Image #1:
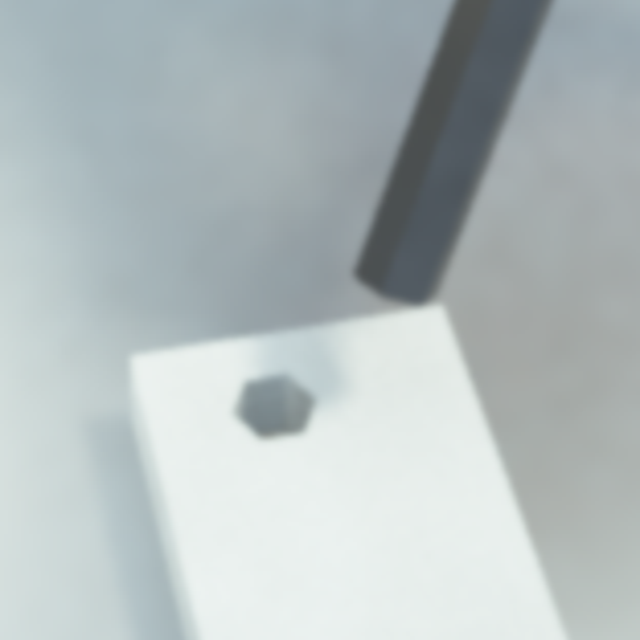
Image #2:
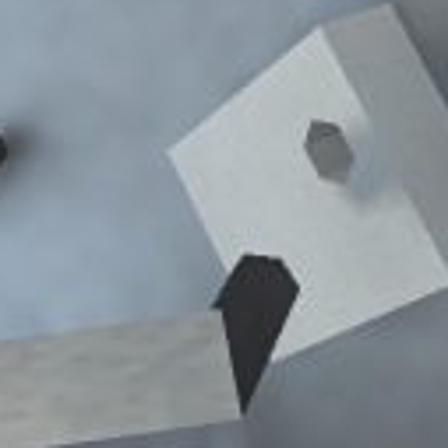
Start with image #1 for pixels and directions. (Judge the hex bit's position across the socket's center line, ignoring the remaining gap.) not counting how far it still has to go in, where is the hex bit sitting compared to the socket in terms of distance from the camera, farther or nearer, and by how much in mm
farther, 3.1 mm
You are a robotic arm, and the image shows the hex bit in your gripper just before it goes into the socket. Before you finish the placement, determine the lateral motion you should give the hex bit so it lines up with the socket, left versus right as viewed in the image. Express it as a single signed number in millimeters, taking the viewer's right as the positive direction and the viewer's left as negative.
-10.3 mm
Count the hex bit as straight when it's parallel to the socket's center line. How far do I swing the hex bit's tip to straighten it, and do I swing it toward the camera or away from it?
31°, away from the camera
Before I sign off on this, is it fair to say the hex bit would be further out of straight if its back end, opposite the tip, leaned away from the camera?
Yes
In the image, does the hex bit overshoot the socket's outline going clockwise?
Yes.
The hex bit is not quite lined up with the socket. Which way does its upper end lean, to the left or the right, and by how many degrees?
To the right, 14°
